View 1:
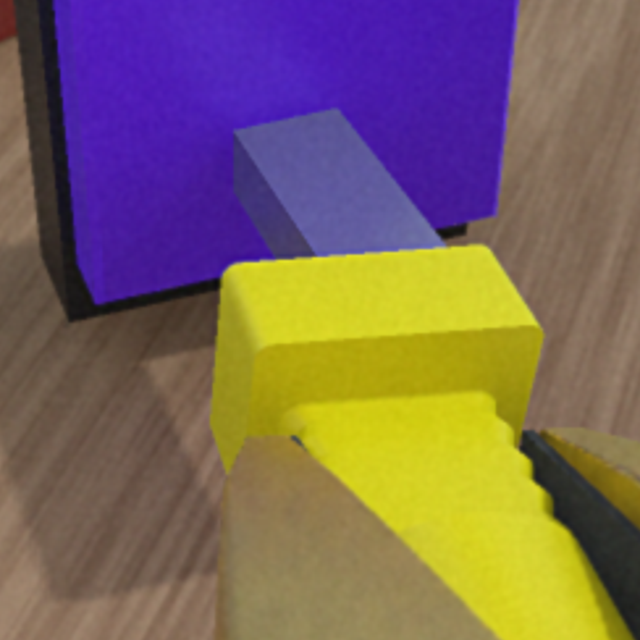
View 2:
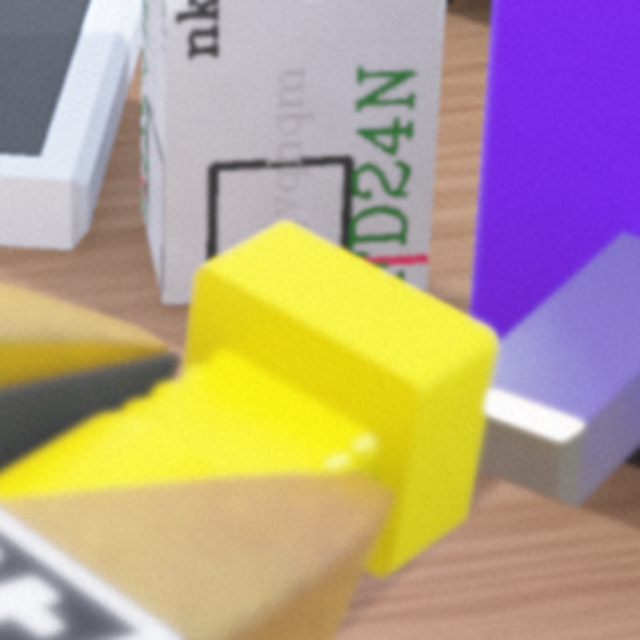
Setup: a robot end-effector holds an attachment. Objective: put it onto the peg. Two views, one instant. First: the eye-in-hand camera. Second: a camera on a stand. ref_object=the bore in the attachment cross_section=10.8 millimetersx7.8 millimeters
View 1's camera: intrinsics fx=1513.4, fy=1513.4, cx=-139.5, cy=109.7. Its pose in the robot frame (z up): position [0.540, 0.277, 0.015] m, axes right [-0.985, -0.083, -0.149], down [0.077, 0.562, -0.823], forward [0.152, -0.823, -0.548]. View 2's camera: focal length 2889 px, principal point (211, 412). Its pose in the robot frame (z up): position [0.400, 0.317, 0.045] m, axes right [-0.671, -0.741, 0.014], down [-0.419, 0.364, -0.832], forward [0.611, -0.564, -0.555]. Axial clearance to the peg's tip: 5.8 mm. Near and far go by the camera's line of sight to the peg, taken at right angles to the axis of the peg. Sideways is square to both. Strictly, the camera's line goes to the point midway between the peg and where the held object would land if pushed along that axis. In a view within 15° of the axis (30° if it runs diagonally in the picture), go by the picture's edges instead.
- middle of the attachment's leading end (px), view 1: (344, 340)
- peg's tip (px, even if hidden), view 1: (413, 333)
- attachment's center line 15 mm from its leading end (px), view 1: (413, 483)
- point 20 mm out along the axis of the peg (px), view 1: (540, 513)
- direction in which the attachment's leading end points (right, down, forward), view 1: [-0.04, -0.53, 0.85]
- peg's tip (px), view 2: (509, 450)
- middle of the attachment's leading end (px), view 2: (373, 370)
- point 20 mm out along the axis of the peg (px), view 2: (369, 583)
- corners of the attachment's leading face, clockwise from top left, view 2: (279, 213), (503, 333), (466, 527), (254, 404)
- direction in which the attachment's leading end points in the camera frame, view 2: [0.65, -0.40, 0.65]
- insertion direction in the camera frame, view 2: [0.56, -0.45, 0.69]
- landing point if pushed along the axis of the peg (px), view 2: (413, 336)
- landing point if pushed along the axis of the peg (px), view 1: (314, 293)

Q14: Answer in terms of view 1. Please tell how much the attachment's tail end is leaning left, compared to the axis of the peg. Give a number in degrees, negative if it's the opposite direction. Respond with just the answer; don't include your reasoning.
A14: 5.1

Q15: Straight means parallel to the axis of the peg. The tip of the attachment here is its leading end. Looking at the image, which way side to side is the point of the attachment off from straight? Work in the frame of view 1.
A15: Right

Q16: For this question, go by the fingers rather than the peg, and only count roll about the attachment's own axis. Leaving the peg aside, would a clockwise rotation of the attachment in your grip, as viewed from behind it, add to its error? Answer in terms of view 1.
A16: No

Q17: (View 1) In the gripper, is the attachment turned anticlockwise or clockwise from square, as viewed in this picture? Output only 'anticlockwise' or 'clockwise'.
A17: anticlockwise

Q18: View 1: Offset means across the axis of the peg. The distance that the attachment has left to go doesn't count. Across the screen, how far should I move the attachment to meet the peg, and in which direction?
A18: 5 mm to the right

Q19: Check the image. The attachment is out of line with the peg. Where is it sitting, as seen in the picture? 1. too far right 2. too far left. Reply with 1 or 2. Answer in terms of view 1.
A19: 2

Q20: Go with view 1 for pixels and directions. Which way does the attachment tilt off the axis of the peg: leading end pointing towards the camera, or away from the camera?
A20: away

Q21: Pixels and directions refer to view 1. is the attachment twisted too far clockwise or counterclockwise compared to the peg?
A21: clockwise

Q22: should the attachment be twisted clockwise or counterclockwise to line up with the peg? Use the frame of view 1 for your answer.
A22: counterclockwise

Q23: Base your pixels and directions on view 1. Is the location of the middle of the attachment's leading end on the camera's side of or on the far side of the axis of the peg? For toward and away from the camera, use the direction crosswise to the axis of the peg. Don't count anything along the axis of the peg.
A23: camera's side

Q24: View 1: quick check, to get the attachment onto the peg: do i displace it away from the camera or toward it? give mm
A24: away from the camera, 10 mm
